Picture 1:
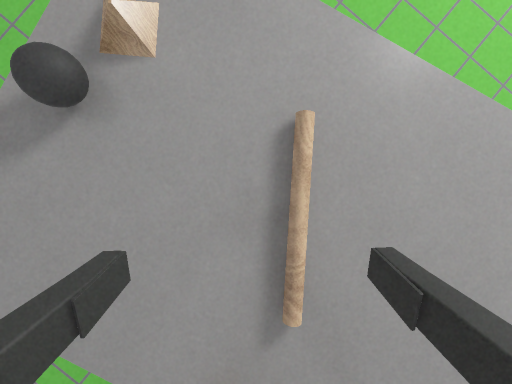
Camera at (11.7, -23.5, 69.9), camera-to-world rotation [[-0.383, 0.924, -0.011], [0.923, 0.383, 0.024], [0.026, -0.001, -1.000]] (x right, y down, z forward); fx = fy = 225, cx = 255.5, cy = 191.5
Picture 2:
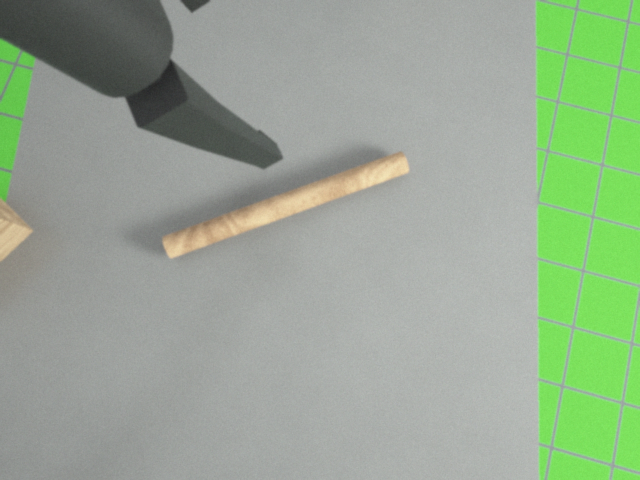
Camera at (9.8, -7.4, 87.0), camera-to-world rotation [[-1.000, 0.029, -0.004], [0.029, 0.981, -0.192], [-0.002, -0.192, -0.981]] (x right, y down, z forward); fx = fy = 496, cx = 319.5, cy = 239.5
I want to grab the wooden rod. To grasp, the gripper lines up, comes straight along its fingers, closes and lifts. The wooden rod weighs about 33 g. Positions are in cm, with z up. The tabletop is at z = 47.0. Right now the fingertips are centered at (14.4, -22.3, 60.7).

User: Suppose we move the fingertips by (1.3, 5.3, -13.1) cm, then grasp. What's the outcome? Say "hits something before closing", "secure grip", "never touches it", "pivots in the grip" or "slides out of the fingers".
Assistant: secure grip

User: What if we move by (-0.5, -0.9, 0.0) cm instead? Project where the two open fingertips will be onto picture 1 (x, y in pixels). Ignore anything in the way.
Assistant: (114, 245) and (354, 242)

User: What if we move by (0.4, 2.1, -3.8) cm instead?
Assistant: (196, 265) and (364, 262)

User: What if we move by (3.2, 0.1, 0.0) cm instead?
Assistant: (100, 341) and (341, 335)

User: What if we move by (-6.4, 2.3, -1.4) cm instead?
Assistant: (242, 148) and (445, 148)
